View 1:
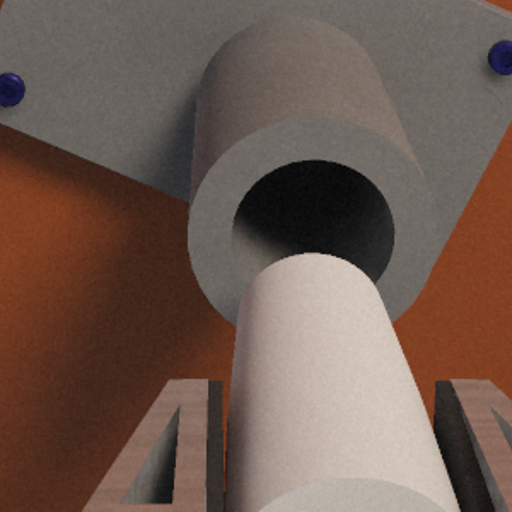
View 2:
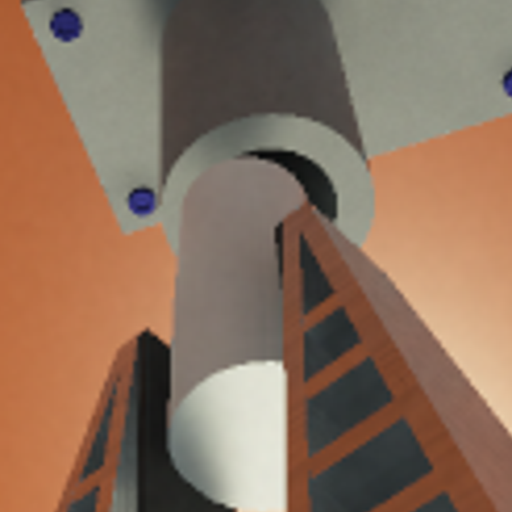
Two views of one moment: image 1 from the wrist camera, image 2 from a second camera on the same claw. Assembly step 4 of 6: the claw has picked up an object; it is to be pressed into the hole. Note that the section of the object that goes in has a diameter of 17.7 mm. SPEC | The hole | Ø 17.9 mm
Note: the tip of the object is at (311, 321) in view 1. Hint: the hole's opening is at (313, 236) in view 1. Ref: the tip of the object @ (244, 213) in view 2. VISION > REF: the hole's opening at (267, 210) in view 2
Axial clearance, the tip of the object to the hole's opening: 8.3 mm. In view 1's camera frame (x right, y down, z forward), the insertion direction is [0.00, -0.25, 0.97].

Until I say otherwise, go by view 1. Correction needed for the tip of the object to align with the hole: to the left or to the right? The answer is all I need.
Right
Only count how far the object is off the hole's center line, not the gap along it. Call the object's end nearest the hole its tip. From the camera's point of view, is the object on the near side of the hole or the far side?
The far side.
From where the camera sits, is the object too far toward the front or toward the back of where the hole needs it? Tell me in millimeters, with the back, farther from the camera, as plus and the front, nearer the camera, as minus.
+6 mm
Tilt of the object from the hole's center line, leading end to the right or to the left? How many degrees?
0°
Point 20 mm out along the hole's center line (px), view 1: (328, 322)
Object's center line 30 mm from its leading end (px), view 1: (336, 496)
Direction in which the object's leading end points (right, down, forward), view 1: [0.00, -0.26, 0.97]
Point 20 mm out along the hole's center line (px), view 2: (279, 301)
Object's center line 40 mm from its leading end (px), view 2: (265, 431)
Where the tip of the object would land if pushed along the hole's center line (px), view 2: (240, 178)
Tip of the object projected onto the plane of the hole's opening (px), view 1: (305, 286)
